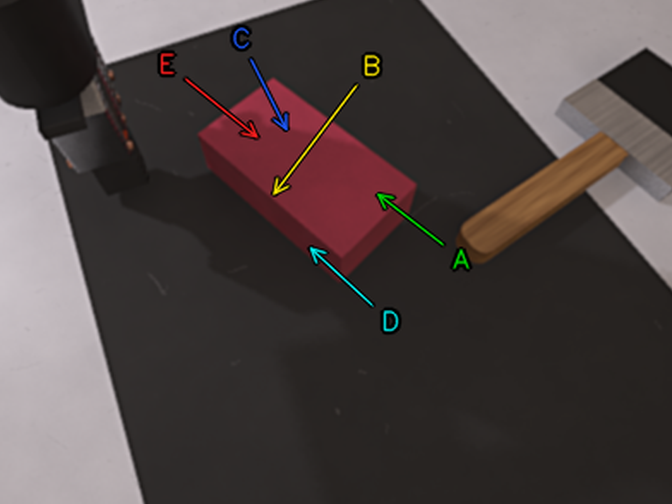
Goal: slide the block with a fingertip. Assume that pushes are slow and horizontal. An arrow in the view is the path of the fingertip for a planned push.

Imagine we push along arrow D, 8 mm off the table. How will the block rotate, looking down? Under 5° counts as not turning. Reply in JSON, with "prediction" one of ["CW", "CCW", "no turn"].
{"prediction": "CW"}
